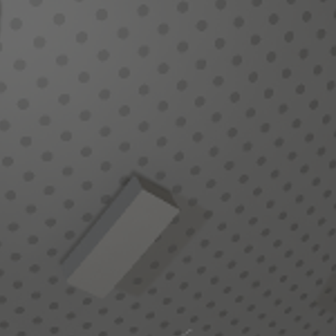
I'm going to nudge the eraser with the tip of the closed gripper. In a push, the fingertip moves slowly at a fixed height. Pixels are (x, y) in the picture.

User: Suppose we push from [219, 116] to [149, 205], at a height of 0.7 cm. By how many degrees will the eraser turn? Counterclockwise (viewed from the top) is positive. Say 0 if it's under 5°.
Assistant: 0

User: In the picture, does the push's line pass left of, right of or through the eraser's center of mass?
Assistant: Through it

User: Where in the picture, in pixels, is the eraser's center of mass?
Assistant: [119, 239]

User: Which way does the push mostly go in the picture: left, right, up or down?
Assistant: down
